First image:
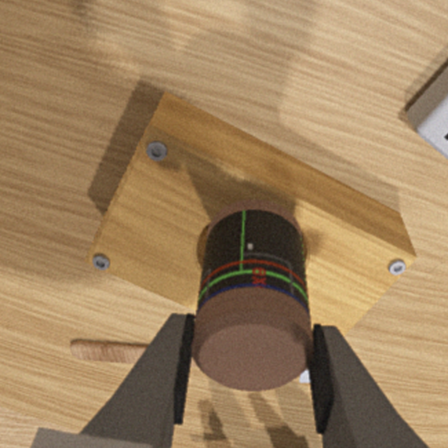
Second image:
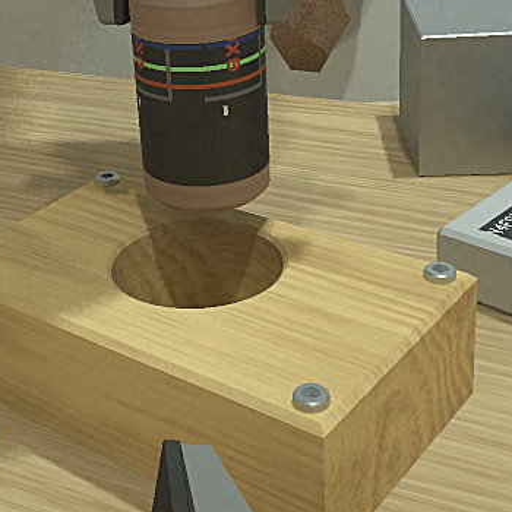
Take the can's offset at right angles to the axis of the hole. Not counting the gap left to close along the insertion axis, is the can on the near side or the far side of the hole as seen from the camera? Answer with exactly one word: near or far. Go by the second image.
far
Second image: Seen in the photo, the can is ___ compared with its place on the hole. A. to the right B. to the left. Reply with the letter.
A
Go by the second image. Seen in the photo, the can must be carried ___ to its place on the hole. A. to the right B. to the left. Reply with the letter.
B
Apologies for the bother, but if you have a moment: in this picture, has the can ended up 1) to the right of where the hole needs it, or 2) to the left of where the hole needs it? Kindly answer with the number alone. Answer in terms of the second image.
1
